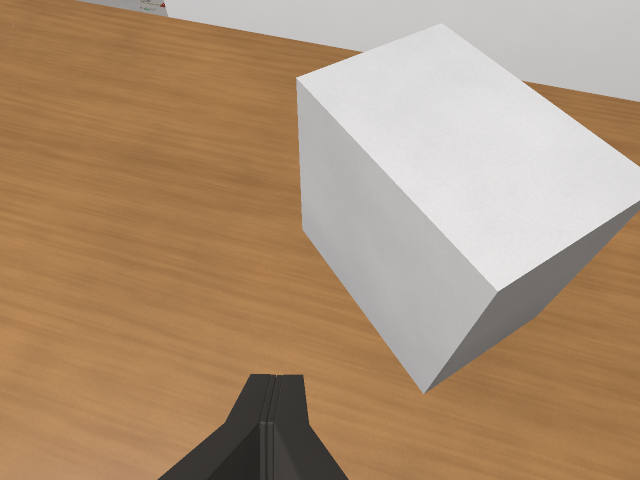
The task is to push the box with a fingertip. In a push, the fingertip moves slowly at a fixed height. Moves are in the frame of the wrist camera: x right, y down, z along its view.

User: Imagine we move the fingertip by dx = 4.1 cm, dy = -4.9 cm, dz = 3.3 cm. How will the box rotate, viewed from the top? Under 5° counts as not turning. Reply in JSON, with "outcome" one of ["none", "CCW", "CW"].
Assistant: {"outcome": "none"}

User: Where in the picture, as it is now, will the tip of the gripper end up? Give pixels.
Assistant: (413, 220)

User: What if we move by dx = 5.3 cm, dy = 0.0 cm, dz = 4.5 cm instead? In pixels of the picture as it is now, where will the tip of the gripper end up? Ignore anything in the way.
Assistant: (443, 362)

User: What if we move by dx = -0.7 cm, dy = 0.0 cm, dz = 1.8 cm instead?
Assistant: (259, 388)

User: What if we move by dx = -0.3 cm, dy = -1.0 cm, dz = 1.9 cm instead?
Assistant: (273, 352)

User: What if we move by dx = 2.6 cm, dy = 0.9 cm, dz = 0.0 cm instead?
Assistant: (380, 448)

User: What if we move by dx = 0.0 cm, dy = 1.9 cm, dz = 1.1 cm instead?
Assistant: (280, 464)

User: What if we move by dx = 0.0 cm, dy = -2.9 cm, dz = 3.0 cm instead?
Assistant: (286, 282)

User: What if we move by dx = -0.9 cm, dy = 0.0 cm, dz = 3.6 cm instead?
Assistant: (260, 369)
